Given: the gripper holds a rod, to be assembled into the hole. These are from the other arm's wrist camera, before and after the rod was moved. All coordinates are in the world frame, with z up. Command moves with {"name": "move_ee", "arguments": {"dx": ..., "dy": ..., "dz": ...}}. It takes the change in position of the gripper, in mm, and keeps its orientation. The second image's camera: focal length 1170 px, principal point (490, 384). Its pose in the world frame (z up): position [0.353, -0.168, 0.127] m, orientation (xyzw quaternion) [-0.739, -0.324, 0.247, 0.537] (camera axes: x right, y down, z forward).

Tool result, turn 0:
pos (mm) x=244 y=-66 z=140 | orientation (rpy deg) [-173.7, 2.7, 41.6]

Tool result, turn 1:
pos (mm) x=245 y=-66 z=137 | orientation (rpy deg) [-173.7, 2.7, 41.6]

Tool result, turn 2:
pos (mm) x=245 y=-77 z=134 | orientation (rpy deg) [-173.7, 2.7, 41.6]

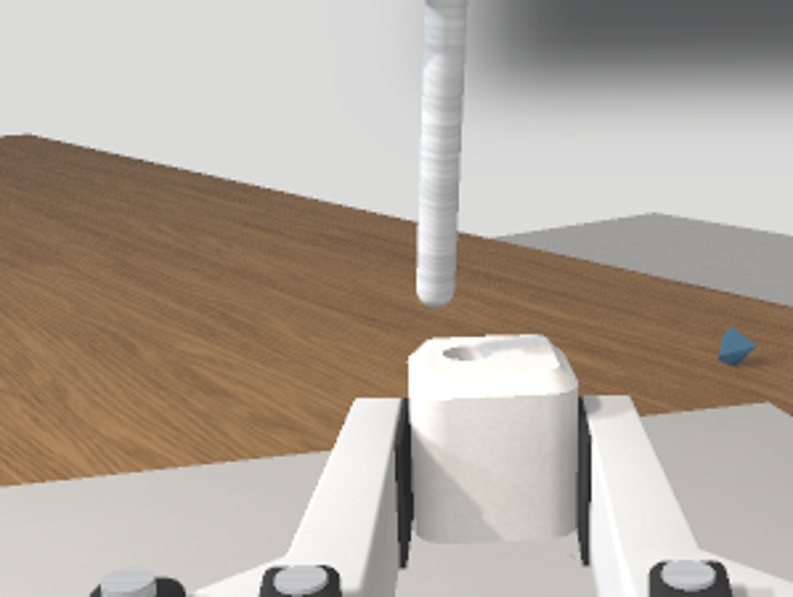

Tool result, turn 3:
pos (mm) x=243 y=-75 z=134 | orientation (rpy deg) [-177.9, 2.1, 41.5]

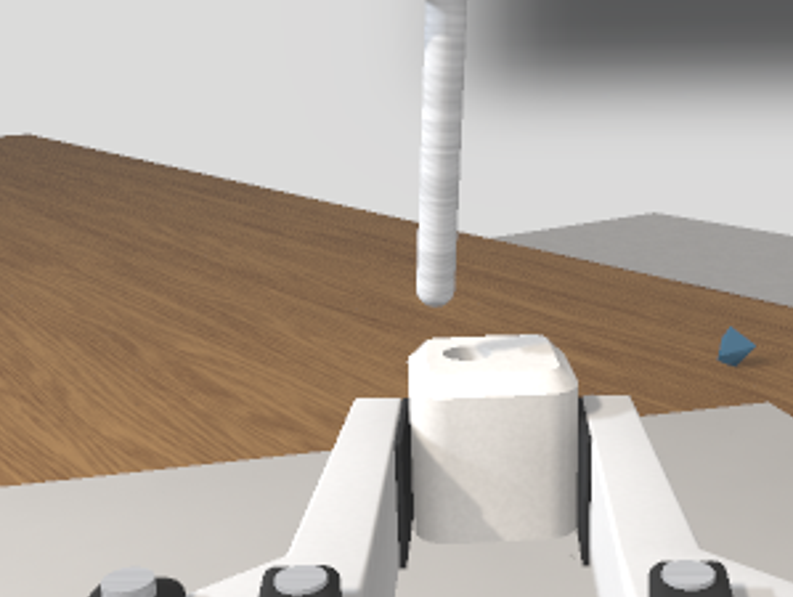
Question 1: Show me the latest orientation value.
[-177.9, 2.1, 41.5]

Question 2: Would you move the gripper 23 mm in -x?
{"name": "move_ee", "arguments": {"dx": -23, "dy": 0, "dz": 0}}

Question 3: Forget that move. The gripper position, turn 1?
x=245 y=-66 z=137

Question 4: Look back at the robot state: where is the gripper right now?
x=243 y=-75 z=134
